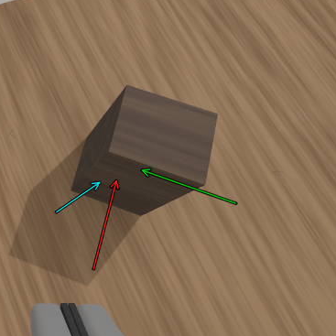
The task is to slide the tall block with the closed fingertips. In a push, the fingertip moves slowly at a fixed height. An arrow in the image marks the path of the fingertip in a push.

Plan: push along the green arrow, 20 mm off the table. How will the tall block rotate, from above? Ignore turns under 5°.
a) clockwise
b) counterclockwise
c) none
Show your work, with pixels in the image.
The push goes from (235, 203) to (142, 170).
In the image, it goes mostly left.
The center of mass is at (134, 157). Projected to the push's height, it's at (125, 164).
The push's line passes through the center of mass.
Pushing left, through the center of mass, slides it with almost no turn.
Answer: c
